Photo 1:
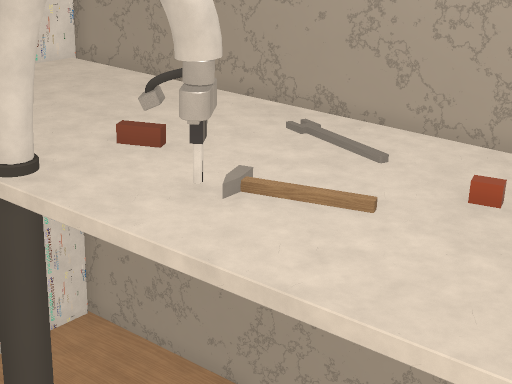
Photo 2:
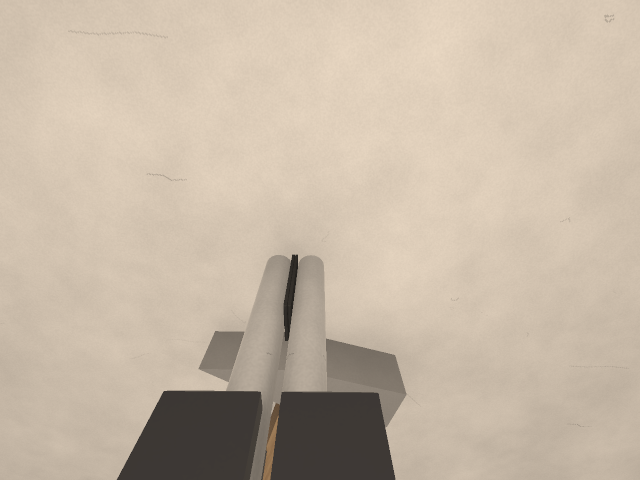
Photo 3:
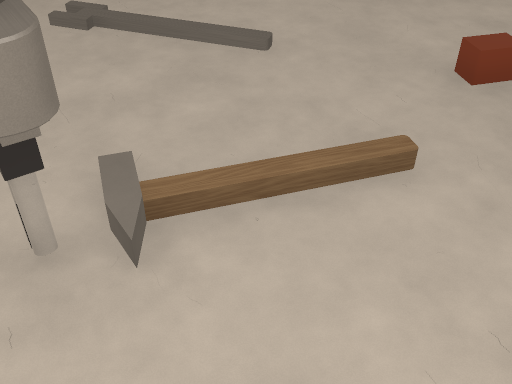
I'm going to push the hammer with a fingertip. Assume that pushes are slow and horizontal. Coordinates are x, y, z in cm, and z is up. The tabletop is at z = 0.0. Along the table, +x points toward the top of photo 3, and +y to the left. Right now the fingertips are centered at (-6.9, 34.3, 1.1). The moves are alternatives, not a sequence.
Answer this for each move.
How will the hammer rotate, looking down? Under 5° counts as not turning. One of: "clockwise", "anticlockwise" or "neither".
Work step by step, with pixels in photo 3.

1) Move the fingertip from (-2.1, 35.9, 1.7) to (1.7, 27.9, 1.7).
Center of mass: (145, 195)
Path: (38, 191) to (155, 160)
Looking along the push, its line passes 3.2 cm left of the center of mass.
Pushing on the left turns it clockwise.
Answer: clockwise

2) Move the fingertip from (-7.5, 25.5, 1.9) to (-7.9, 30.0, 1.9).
Center of mass: (145, 195)
Path: (173, 240) to (102, 245)
Looking along the push, its line passes 5.8 cm left of the center of mass.
Pushing on the left turns it clockwise.
Answer: clockwise

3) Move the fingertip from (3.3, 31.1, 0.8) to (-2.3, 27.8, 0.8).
Center of mass: (145, 195)
Path: (120, 158) to (151, 203)
Looking along the push, its line passes 0.2 cm left of the center of mass.
That leaves almost no lever to turn it.
Answer: neither
